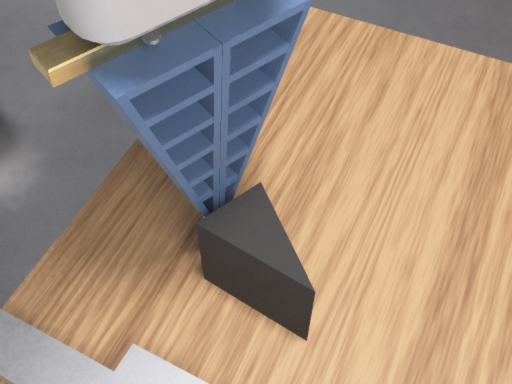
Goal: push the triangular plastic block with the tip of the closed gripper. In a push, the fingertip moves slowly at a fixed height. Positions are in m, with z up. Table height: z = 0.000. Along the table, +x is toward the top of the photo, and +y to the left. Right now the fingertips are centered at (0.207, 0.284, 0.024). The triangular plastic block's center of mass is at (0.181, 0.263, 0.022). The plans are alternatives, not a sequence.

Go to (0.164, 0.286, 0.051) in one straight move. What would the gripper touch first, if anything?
The triangular plastic block

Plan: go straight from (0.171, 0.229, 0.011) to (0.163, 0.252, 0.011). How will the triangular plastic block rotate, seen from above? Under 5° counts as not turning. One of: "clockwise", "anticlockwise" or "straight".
clockwise

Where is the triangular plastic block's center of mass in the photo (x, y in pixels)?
(255, 259)
